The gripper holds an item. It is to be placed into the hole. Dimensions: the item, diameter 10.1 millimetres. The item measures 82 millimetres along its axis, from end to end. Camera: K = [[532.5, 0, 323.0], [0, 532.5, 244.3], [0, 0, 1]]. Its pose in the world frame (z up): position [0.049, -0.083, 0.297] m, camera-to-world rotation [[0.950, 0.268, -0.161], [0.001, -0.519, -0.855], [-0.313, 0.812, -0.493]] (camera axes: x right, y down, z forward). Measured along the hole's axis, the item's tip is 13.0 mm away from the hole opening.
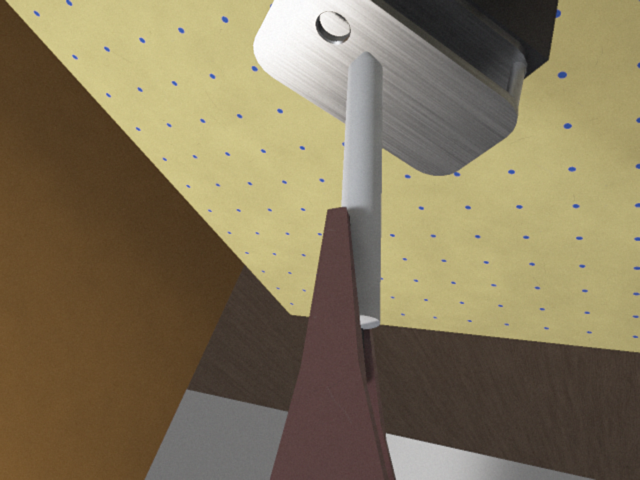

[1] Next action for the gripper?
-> Swing the item's tail end 16 degrees left, pivoting on its tip. Move the item 12.6 mm left and 7.6 mm to the far side. Then push it straight in.

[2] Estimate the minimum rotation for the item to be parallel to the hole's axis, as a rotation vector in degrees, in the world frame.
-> [-5, -15, 0]

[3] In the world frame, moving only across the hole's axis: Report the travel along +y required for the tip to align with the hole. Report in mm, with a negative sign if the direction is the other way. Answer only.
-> -3.2

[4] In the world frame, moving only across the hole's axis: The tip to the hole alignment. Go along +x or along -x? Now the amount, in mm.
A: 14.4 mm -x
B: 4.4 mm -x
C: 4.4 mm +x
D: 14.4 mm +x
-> A

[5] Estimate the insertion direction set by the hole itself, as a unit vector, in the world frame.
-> [0.00, 0.00, -1.00]

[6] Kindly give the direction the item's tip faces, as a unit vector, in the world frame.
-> [-0.26, 0.08, -0.96]
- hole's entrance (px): (332, 28)
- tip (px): (366, 55)
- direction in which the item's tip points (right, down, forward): [0.06, -0.89, 0.45]
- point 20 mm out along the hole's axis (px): (312, 69)
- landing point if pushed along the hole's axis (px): (377, 28)
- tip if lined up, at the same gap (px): (319, 54)
